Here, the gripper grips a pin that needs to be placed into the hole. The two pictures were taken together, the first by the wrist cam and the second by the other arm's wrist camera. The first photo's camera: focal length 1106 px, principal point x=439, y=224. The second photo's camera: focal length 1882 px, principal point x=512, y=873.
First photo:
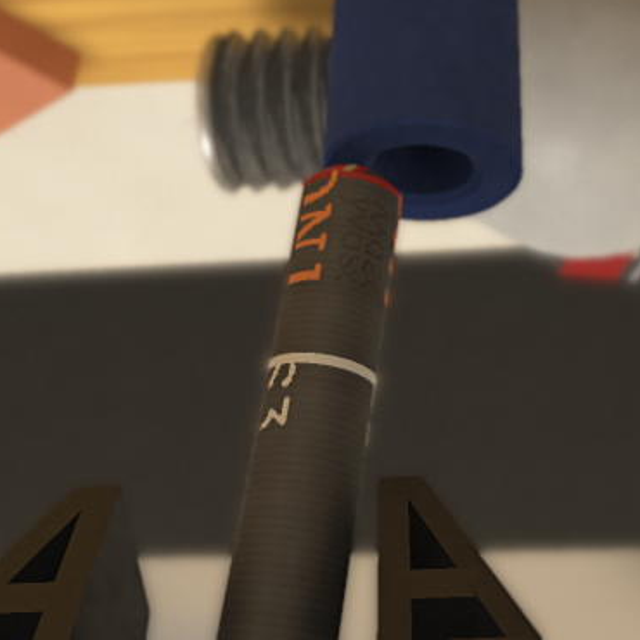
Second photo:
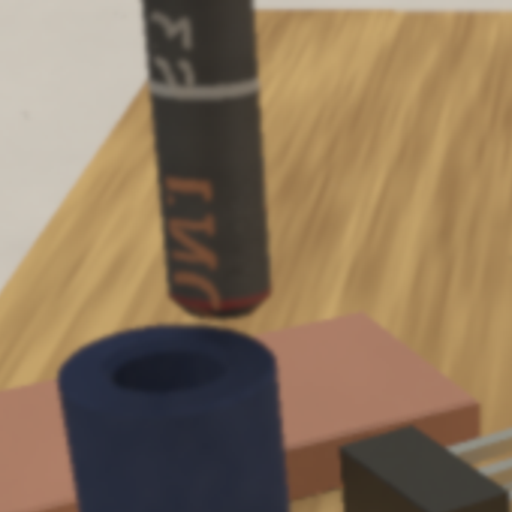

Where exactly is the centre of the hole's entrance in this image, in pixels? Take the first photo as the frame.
x=422, y=176
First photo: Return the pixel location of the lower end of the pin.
x=354, y=182
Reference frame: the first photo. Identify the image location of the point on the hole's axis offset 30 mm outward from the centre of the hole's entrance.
x=415, y=501
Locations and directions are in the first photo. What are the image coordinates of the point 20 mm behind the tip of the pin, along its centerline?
x=318, y=396
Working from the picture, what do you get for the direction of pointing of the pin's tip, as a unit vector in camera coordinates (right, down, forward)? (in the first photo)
[0.11, -0.88, 0.47]
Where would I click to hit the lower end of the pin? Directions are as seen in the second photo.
x=221, y=309
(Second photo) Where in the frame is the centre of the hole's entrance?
x=167, y=364
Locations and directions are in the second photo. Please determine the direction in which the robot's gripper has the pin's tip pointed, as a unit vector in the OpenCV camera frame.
[-0.01, 0.84, 0.55]
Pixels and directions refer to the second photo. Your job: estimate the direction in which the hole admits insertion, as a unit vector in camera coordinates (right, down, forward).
[0.01, 0.78, 0.63]
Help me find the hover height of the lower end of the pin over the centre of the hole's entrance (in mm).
2.6
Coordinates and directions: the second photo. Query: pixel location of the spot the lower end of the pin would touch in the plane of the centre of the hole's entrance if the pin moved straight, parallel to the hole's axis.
x=224, y=339
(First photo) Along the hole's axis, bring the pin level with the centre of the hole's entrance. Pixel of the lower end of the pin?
x=355, y=157
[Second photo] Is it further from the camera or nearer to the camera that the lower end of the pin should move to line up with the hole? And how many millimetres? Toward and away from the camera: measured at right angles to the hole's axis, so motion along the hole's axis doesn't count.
4.5 mm nearer
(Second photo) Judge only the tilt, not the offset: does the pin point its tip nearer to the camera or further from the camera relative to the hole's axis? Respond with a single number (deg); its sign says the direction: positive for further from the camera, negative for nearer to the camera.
-5
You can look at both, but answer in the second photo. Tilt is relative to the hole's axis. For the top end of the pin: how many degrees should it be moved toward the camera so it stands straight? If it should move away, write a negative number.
+5°
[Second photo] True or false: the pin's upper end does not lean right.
false
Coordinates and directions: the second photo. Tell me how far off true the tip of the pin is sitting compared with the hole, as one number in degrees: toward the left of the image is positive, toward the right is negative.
2°
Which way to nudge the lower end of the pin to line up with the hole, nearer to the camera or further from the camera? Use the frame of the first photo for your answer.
Further
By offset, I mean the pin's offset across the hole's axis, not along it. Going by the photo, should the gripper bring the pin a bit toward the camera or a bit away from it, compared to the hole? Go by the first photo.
A bit away from the camera, 3.0 mm.
